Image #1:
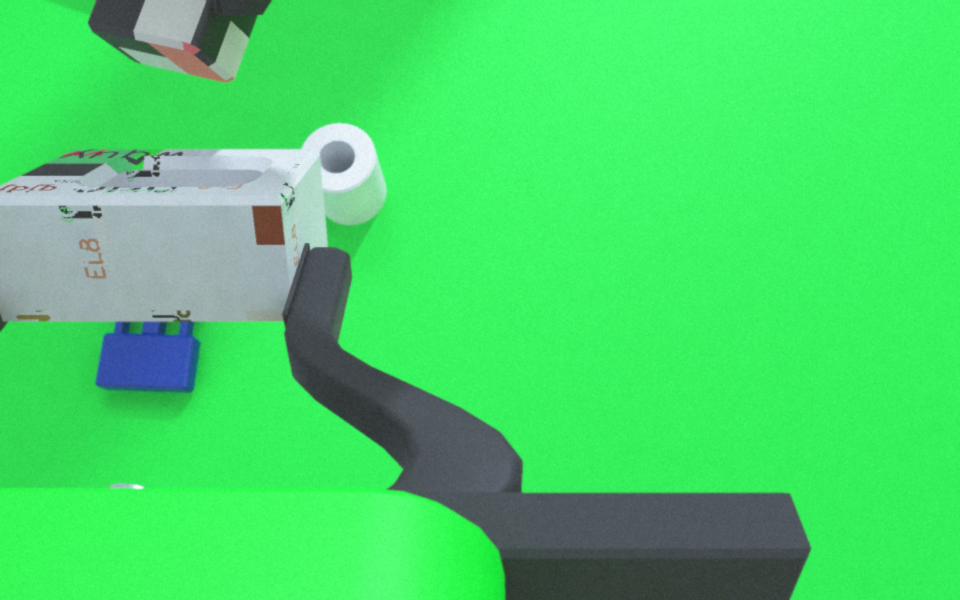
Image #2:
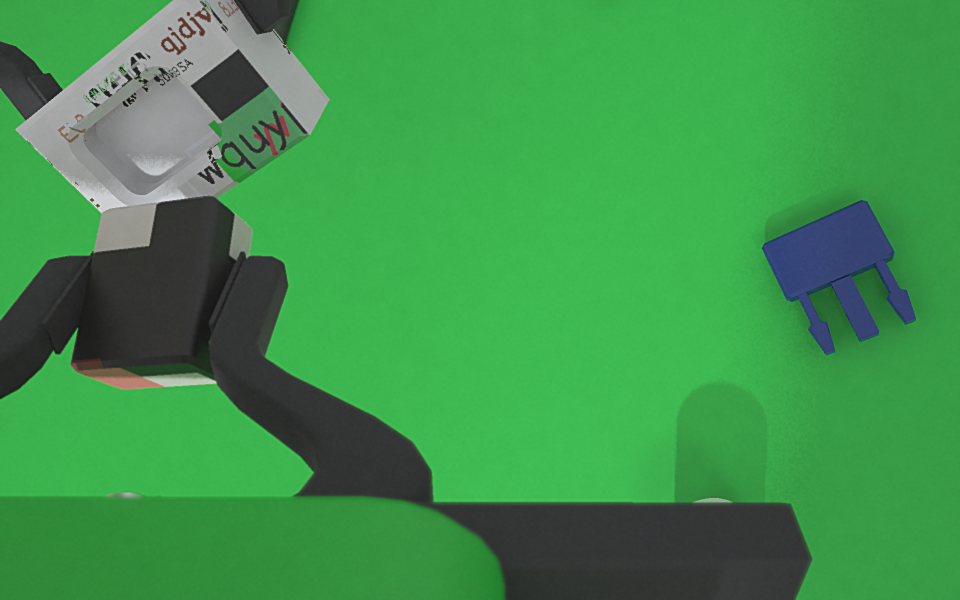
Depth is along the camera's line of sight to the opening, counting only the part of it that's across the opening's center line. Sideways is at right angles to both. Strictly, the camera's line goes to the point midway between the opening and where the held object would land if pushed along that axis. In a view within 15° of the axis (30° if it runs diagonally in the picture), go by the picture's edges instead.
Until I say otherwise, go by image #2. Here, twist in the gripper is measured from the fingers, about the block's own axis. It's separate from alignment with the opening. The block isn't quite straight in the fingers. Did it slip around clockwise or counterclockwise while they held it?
It slipped around counterclockwise, 15 degrees.
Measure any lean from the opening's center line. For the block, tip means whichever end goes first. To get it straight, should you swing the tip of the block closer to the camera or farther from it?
farther
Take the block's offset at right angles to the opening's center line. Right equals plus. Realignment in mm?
-9.6 mm
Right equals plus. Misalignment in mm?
9.6 mm
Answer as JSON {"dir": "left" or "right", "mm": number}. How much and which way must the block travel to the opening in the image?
{"dir": "left", "mm": 9.6}
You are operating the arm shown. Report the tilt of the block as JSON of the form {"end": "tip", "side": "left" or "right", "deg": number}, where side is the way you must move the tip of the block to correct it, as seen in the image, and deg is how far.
{"end": "tip", "side": "right", "deg": 24}
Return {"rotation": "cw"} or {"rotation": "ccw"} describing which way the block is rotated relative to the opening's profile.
{"rotation": "cw"}
